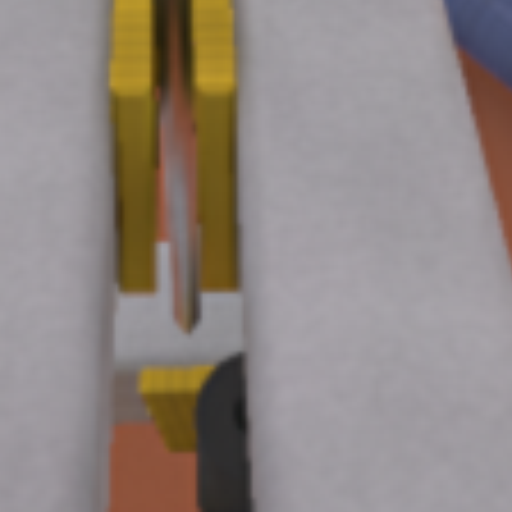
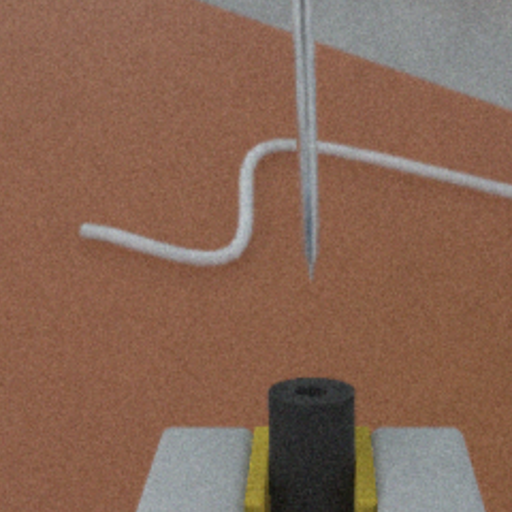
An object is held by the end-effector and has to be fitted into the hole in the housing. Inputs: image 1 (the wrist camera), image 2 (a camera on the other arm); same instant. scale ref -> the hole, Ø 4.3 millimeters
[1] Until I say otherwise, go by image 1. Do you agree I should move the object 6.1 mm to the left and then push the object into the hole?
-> No. That move goes the wrong way. Move the object 6.1 mm to the right. Then guide it straight in.
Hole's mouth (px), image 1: (260, 414)
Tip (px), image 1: (188, 333)
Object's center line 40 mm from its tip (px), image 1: (175, 55)
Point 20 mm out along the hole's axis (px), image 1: (264, 313)
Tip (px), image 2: (311, 279)
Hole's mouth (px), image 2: (311, 390)
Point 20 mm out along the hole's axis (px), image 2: (311, 240)
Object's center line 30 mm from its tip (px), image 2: (302, 23)
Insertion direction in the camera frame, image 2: [0.00, 0.98, 0.19]
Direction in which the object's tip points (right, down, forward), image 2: [0.03, 0.98, 0.20]
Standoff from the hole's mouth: 16.0 mm
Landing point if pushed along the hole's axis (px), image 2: (311, 405)
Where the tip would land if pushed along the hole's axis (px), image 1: (190, 412)

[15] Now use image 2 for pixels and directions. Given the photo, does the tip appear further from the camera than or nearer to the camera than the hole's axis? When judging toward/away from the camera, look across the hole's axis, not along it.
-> Nearer
